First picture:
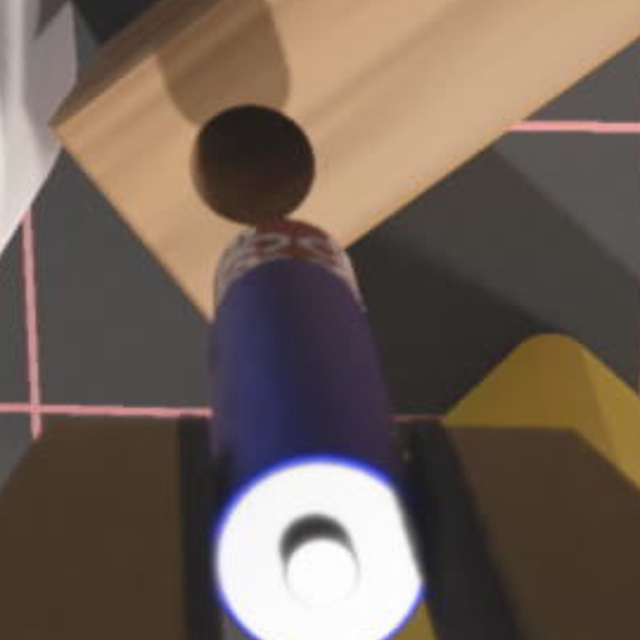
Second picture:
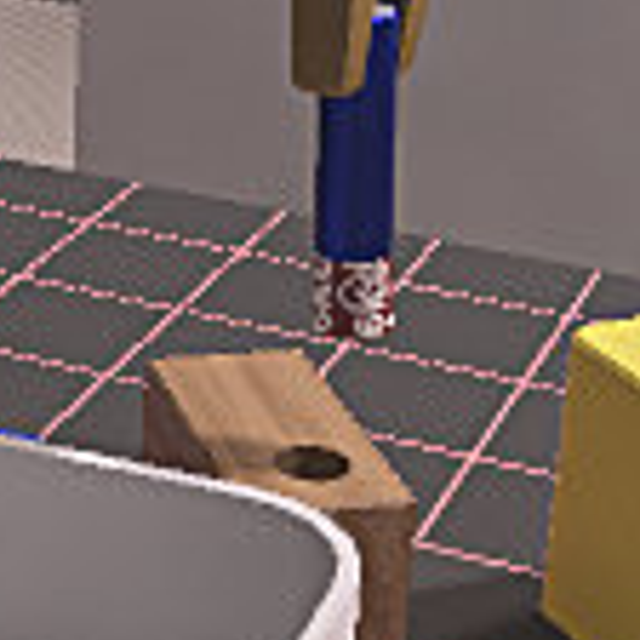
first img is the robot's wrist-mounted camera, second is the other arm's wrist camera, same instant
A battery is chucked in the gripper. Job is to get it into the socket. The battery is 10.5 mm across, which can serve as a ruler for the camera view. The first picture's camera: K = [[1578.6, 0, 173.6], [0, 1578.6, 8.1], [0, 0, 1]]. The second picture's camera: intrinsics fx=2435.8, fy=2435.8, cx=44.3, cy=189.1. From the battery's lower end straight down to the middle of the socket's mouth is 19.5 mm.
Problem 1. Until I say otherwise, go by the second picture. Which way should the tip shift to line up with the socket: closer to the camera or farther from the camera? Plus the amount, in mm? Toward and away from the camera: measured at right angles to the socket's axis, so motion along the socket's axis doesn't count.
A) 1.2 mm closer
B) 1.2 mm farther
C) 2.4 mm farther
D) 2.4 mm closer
D

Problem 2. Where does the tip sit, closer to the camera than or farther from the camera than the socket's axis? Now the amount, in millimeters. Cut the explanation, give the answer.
2.4 mm farther

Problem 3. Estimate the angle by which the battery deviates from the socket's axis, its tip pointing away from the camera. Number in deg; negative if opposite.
-5.8

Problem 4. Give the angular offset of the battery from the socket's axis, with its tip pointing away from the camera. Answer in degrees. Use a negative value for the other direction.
-5.8

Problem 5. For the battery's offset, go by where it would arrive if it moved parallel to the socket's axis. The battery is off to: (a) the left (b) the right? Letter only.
b

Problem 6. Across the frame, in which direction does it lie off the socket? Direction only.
right

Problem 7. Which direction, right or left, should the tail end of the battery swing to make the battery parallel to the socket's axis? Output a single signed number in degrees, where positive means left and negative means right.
-3.2

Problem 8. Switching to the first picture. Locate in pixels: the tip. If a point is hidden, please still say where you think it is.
(283, 285)

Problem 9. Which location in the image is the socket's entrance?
(252, 165)

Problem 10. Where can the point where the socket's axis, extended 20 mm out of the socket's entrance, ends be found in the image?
(235, 247)

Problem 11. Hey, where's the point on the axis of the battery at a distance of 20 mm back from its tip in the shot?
(296, 380)

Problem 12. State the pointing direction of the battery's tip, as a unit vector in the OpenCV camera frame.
[0.03, -0.12, 0.99]

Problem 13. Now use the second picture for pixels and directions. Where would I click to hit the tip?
(351, 329)

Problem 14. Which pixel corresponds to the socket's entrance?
(311, 463)

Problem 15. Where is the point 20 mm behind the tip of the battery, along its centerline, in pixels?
(354, 186)

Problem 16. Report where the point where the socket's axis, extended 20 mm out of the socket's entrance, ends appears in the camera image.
(321, 330)

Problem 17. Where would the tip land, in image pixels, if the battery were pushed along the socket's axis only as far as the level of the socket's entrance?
(341, 458)

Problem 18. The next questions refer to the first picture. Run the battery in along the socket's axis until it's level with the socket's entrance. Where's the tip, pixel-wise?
(292, 200)

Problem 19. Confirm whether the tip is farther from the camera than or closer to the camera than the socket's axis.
farther

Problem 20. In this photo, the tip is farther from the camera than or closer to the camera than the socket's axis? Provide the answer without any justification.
farther
